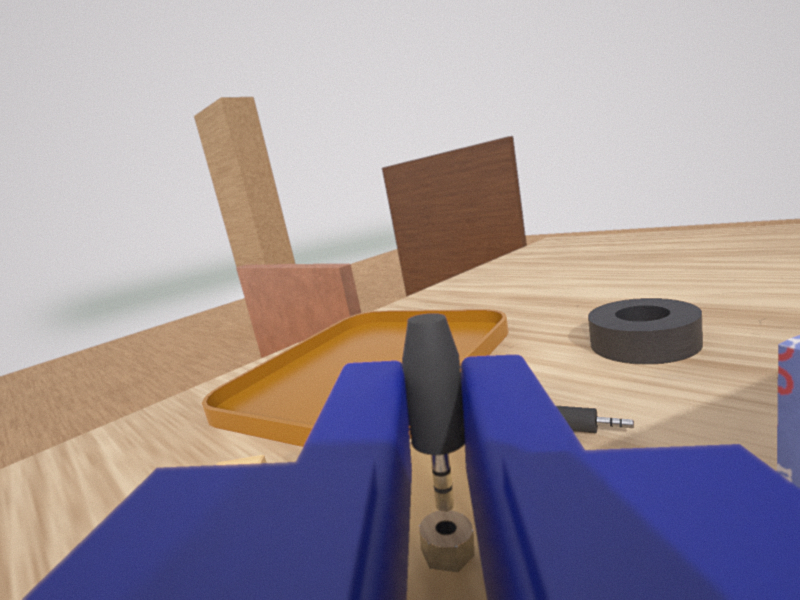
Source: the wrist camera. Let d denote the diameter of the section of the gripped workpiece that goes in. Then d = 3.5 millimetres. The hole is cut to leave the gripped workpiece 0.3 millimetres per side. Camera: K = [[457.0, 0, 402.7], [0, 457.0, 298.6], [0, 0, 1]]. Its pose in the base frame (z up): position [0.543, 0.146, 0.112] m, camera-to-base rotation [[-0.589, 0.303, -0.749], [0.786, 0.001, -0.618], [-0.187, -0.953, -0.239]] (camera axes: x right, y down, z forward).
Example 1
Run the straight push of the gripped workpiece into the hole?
No. Tilt the gripped workpiece's rear end 2° right, pivoting on its leading end. Move the gripped workpiece 0.0029 m toward the camera. Then push it straight in.
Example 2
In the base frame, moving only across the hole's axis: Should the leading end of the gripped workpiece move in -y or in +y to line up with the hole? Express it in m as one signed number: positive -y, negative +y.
-0.0016
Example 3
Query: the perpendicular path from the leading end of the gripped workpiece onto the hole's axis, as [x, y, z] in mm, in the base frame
[2.4, 1.6, 0.1]
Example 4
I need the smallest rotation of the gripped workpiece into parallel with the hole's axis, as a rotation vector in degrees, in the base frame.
[-2, -1, 0]
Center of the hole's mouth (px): (445, 527)
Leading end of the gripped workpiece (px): (445, 507)
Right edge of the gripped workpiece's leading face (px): (451, 507)
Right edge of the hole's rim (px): (456, 527)
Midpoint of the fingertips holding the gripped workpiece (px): (435, 416)
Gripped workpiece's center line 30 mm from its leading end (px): (430, 357)
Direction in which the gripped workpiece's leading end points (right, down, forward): [0.10, 0.97, 0.21]
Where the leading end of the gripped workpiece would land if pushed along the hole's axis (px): (445, 517)
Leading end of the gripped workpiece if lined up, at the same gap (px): (445, 518)
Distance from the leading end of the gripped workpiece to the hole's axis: 0.0029 m
